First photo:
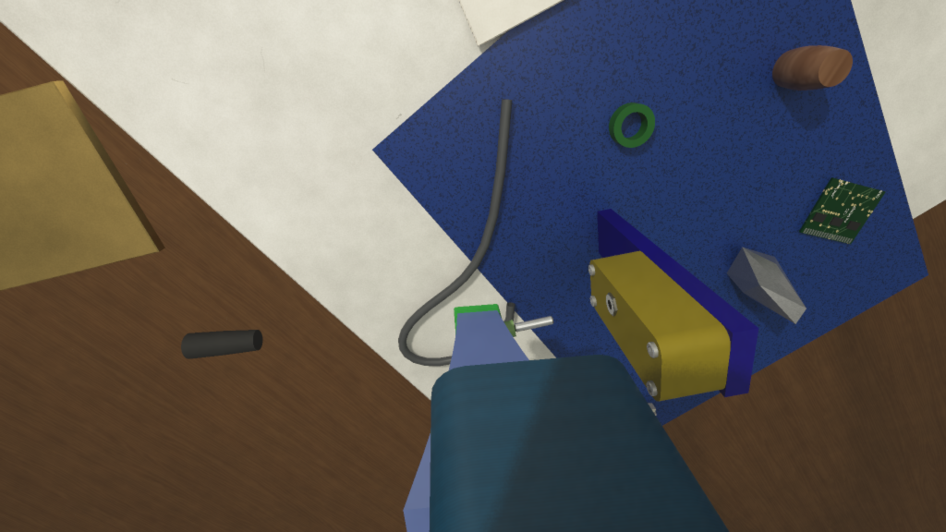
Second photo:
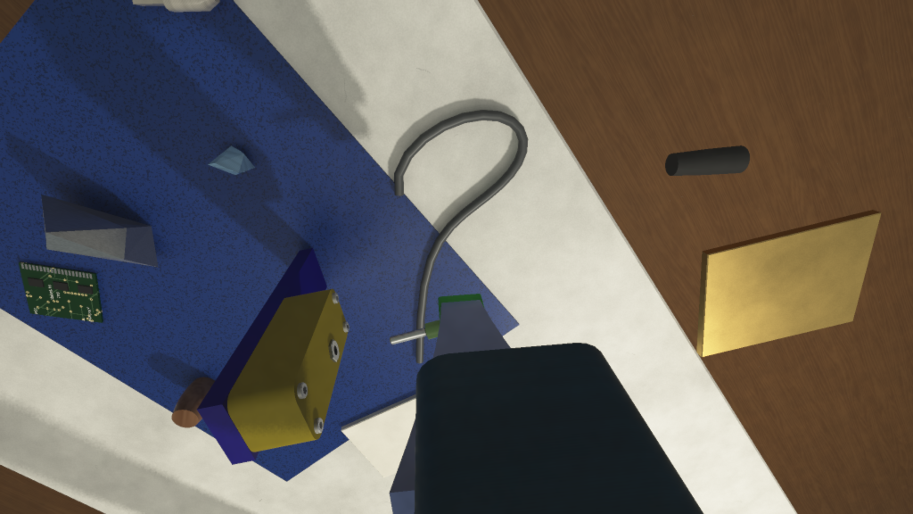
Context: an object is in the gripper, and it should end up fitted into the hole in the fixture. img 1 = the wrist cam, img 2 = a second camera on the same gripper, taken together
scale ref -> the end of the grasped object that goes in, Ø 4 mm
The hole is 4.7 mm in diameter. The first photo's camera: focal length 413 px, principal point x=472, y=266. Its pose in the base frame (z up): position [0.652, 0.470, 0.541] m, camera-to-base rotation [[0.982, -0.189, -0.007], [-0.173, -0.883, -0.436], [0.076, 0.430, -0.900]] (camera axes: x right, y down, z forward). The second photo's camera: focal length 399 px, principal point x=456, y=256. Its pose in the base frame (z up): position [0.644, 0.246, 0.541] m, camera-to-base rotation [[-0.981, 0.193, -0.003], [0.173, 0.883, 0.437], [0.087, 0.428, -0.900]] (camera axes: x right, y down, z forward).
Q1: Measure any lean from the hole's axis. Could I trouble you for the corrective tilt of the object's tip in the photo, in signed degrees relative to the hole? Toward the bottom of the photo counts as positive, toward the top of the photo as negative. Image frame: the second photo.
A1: -3°

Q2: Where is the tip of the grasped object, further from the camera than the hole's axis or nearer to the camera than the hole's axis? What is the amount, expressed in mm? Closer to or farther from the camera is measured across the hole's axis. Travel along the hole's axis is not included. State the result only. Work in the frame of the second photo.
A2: 2 mm nearer

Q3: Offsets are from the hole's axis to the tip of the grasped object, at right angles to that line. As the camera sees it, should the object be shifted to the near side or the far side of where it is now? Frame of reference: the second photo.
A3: the far side
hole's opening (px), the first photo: x=609, y=304
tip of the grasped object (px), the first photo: x=552, y=319
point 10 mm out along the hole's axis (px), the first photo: x=588, y=308
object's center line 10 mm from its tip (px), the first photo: x=531, y=324
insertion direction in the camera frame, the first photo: [0.98, -0.19, -0.01]
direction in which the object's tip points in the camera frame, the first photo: [0.97, -0.22, -0.05]
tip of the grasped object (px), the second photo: x=390, y=340
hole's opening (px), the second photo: x=335, y=350
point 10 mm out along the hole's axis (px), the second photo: x=355, y=346
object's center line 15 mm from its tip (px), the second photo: x=420, y=333
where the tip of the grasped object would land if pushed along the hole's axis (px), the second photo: x=334, y=351
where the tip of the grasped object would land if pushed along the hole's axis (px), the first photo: x=611, y=308

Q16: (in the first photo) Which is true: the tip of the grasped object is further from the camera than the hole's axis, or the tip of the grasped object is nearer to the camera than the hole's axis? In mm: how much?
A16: 1 mm nearer

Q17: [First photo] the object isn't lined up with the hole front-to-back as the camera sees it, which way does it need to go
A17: back, away from the camera
